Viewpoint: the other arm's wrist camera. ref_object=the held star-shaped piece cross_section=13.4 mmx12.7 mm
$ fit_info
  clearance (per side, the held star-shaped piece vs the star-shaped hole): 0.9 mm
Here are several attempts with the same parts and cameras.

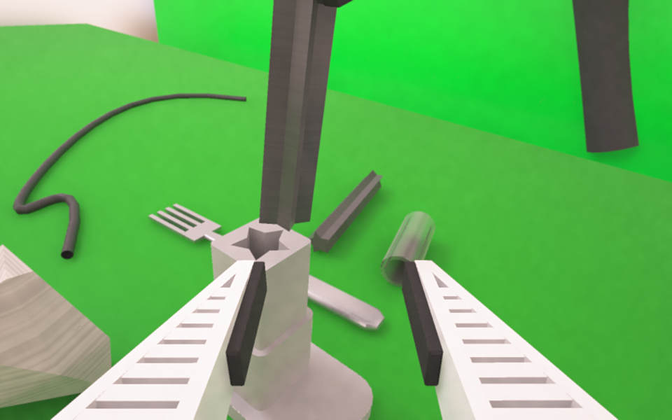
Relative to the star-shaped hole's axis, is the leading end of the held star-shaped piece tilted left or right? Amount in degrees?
4° left
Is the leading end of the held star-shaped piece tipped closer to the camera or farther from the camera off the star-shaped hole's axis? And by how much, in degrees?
4° closer
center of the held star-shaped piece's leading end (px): (283, 218)

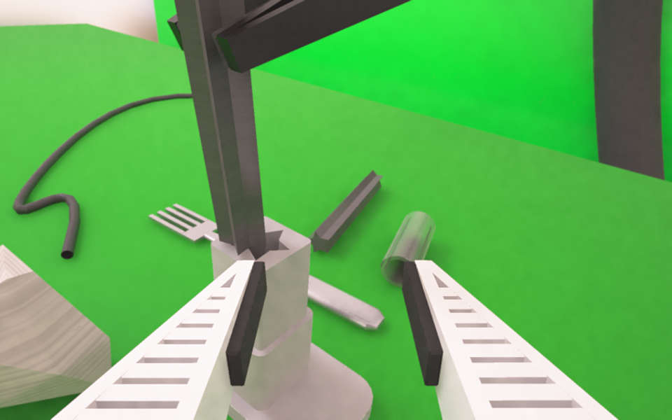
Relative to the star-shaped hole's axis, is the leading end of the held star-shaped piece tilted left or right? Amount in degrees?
4° right
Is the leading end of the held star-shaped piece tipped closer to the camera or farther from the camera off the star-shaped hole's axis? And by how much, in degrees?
8° farther
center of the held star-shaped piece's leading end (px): (245, 238)

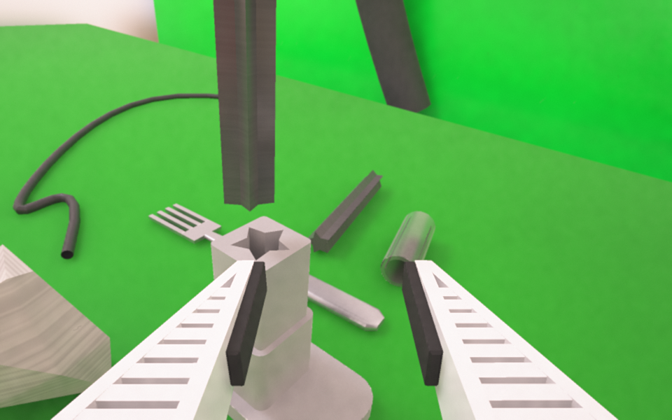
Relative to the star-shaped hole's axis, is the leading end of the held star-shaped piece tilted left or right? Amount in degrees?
0°
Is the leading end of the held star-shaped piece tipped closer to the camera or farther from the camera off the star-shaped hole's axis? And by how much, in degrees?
2° closer
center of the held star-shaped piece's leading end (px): (249, 199)

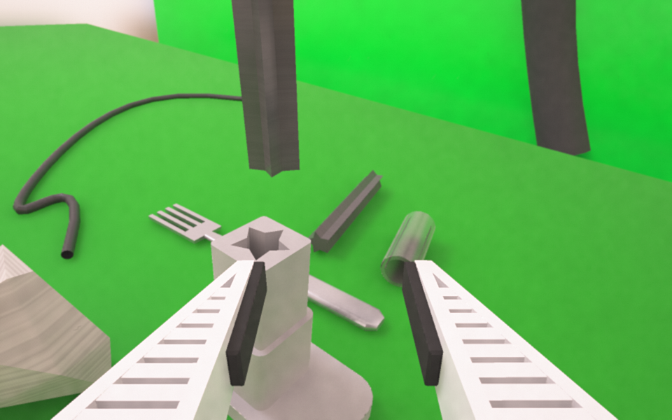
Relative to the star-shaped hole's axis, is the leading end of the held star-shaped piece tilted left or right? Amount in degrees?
4° right
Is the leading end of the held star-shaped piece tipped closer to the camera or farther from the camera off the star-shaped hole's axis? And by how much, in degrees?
0°
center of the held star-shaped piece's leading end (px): (275, 165)

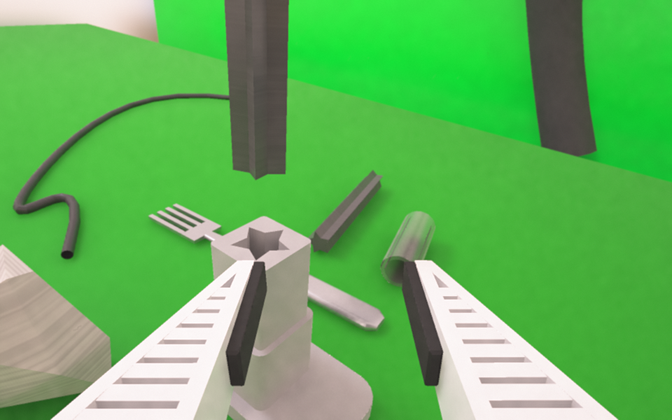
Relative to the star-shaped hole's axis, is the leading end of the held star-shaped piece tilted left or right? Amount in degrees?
0°
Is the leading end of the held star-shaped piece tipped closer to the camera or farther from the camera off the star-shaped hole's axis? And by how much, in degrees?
0°
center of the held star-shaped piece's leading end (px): (260, 168)

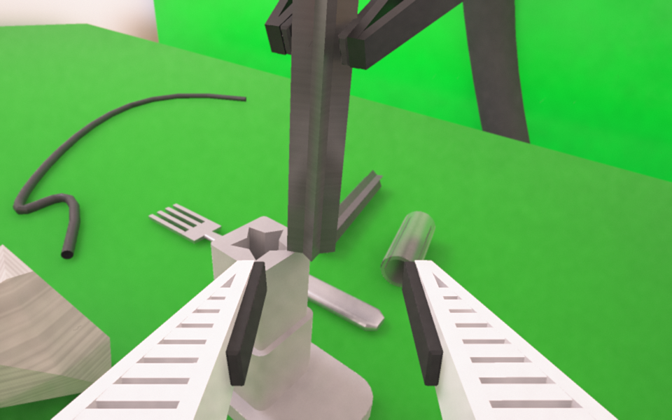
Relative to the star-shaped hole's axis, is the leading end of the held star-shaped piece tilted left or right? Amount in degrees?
0°
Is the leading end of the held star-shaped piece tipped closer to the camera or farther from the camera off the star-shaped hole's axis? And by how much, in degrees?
0°
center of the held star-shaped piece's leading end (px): (310, 246)

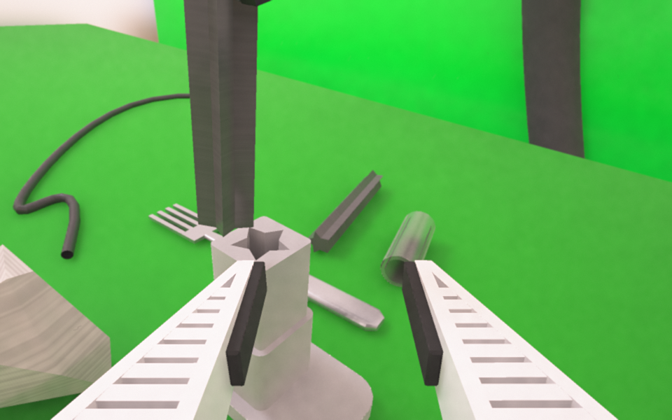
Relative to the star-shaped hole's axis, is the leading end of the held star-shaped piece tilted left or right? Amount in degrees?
2° left
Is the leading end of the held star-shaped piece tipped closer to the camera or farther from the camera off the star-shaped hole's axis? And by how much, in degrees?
2° farther
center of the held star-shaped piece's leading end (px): (227, 220)

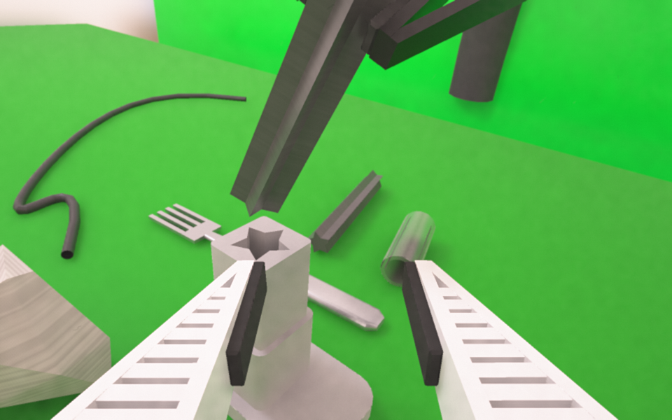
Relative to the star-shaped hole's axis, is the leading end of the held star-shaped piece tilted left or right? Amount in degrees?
18° left
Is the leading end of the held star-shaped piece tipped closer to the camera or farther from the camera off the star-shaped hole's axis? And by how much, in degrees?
21° farther
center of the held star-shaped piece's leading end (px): (256, 197)
